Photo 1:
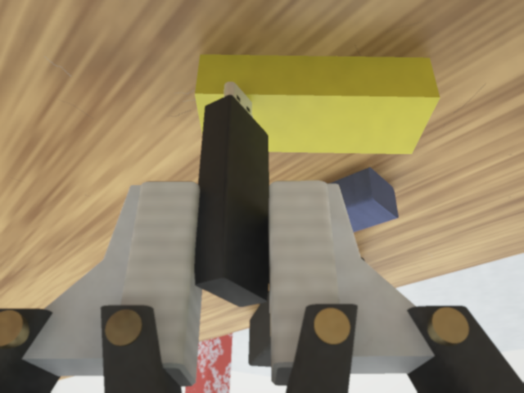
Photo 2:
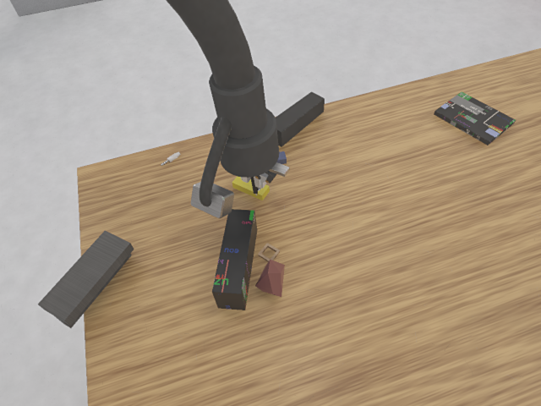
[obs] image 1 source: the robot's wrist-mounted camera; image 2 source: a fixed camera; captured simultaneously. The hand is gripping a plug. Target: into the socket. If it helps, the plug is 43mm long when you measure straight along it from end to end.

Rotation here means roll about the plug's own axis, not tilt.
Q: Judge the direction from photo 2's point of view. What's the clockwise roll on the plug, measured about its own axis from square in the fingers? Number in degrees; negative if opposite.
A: -31
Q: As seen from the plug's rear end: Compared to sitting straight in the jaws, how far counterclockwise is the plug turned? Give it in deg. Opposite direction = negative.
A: 31
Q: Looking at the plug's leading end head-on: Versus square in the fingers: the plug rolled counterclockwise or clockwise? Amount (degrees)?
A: 31 degrees clockwise
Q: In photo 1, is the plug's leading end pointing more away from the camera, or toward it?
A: Away
